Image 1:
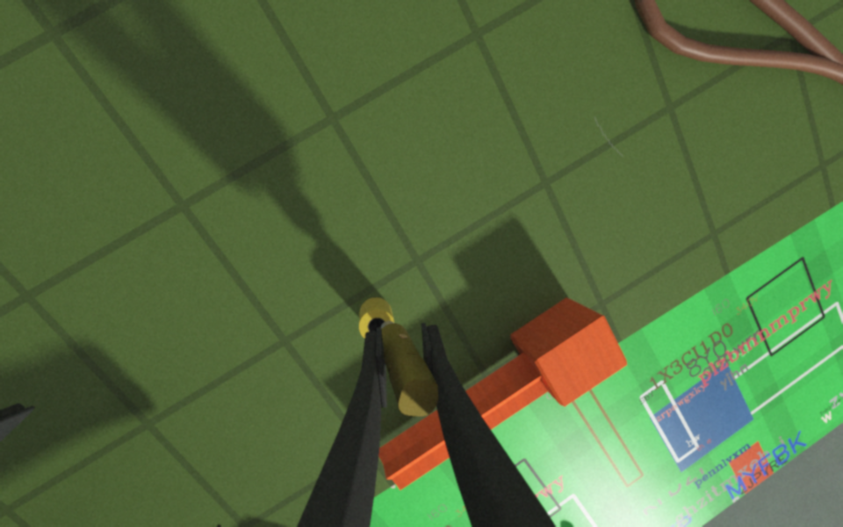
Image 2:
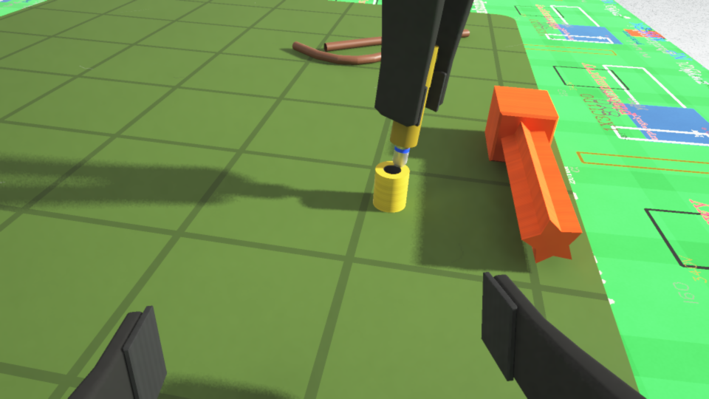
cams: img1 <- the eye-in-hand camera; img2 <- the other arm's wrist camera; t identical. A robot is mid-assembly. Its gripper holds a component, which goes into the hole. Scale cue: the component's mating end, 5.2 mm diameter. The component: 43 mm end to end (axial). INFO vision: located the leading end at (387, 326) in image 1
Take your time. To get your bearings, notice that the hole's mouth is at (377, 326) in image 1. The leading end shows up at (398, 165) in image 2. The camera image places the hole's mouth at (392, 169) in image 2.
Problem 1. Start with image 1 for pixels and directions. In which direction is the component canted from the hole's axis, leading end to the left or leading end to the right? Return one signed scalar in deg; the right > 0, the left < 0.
-6
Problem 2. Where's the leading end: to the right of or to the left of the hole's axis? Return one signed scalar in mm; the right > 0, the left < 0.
3.6
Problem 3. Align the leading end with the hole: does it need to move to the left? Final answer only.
yes
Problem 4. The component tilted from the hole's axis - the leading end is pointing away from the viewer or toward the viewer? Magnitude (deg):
2° toward
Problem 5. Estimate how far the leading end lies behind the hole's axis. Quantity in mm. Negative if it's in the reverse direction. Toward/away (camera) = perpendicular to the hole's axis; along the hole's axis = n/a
0.5
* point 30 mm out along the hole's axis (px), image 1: (380, 368)
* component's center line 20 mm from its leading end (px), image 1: (399, 352)
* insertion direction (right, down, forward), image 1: [-0.16, -0.19, 0.97]
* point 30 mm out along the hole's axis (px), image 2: (400, 88)
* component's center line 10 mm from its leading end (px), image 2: (403, 139)
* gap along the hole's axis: 0.3 mm
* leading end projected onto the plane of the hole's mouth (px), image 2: (398, 165)
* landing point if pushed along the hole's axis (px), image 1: (387, 326)
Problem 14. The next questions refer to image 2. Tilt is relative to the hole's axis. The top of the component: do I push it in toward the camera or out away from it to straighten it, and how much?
In toward the camera, 4 degrees
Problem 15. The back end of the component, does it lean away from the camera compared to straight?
Yes
